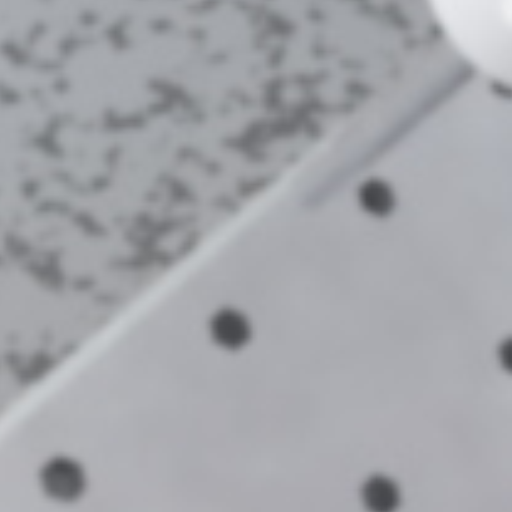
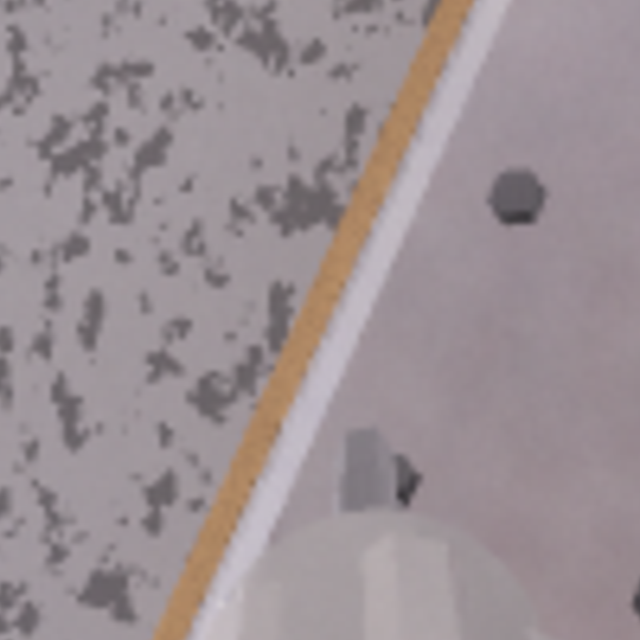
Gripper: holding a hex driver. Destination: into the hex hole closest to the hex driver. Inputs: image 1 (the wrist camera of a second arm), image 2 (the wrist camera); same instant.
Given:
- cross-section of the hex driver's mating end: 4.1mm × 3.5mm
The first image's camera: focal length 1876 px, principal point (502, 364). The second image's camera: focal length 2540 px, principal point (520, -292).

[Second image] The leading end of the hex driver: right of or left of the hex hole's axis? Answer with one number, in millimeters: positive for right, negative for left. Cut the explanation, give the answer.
-2.2

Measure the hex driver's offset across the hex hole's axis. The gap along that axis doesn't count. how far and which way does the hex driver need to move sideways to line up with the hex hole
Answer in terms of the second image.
2.2 mm right

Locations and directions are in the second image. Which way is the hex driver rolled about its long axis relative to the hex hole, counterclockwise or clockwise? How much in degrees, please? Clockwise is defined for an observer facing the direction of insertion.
Hard to tell from this view: probably between 13° clockwise and 15° counterclockwise. I'd look again from closer, or from another side.

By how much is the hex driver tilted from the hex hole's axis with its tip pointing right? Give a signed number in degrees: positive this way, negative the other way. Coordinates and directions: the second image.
0

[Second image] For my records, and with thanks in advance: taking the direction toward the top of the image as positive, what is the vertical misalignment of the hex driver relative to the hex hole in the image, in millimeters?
+7.3 mm

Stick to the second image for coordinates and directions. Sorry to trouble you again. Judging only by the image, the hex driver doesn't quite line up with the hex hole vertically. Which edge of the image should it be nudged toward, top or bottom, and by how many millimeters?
Bottom, 7.3 mm
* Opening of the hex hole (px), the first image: (230, 328)
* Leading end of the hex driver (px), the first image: (308, 190)
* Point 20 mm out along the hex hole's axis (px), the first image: (307, 266)
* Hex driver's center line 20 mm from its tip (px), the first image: (400, 107)
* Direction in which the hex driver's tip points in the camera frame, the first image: [-0.47, 0.27, 0.84]
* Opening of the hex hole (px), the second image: (389, 481)
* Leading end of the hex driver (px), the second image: (364, 454)
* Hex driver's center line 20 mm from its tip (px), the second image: (368, 545)
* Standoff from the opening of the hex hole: 19.4 mm
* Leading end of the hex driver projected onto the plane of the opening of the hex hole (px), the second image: (360, 384)
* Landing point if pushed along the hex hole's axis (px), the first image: (235, 257)

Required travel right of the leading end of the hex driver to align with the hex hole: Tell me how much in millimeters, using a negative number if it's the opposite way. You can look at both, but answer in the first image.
-0.1

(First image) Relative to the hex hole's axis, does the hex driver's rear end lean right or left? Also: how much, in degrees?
0°
